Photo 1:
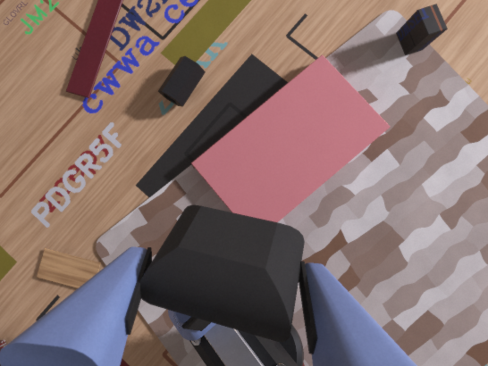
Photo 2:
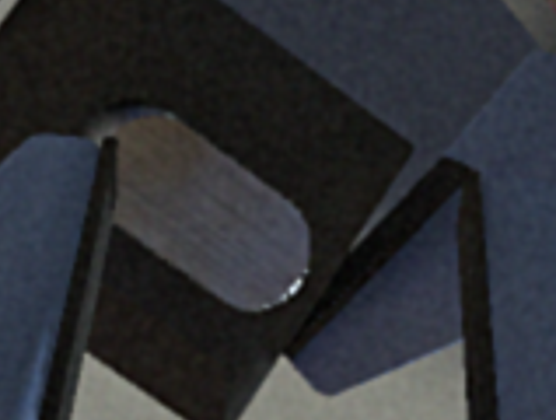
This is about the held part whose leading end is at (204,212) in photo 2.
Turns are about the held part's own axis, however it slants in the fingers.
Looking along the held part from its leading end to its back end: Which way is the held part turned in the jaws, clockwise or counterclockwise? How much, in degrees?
12.4 deg counterclockwise
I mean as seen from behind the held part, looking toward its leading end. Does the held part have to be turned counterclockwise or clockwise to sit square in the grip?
counterclockwise
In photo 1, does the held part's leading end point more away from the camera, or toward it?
away
